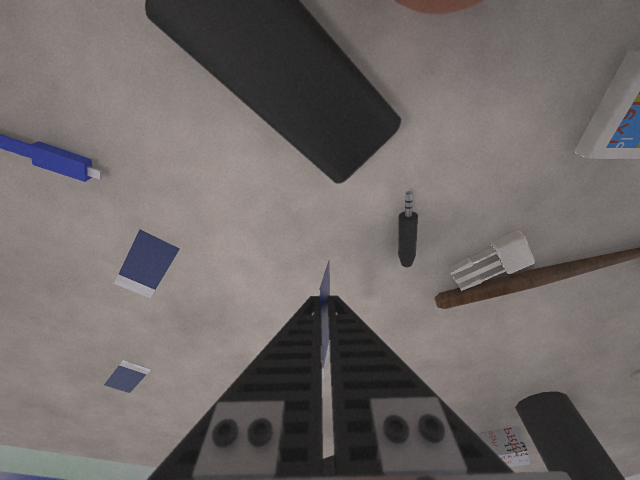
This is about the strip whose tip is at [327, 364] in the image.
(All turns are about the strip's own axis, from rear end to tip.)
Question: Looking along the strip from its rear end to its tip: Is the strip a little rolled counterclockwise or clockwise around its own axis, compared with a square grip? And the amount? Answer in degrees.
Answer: Clockwise, 10.7 deg

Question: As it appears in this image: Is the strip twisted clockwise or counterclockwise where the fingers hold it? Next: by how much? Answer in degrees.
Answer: Clockwise, 10.7 deg
